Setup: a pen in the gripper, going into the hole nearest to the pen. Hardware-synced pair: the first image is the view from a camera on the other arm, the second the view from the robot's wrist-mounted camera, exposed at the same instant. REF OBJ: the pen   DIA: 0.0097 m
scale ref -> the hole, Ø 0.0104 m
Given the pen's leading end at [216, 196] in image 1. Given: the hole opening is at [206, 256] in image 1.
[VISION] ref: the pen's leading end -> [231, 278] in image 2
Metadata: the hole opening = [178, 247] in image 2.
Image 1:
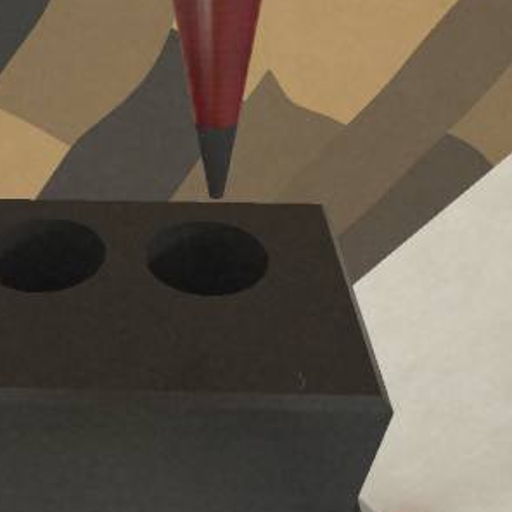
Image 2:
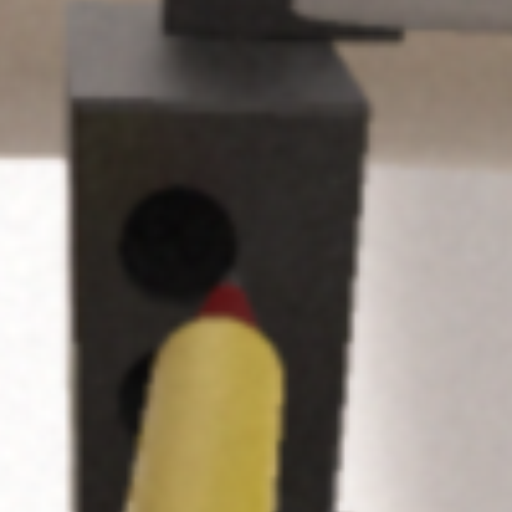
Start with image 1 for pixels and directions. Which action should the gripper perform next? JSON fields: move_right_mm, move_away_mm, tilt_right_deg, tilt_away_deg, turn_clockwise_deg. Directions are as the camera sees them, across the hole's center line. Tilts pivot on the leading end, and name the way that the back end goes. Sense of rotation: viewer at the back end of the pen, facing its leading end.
{"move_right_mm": -0.3, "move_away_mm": 4.0, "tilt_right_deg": 5, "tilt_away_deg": -7, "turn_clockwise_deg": 0}

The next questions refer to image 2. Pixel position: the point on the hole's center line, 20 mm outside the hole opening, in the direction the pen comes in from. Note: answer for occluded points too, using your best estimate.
[194, 319]

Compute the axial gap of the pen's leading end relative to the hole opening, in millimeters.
8.2

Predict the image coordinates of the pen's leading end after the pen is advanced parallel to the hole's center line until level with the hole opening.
[223, 250]

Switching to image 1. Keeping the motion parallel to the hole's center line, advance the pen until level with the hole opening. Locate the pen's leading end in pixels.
[206, 286]

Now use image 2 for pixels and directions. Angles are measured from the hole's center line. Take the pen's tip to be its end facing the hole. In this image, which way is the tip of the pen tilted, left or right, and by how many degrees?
Right, 8 degrees

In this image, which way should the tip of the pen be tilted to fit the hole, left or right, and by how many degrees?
Left, 8 degrees
